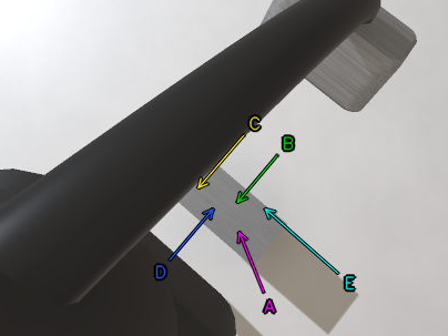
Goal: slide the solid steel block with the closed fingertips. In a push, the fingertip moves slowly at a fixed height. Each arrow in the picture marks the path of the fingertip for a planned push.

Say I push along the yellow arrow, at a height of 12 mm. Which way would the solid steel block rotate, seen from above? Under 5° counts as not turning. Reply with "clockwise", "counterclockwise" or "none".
counterclockwise
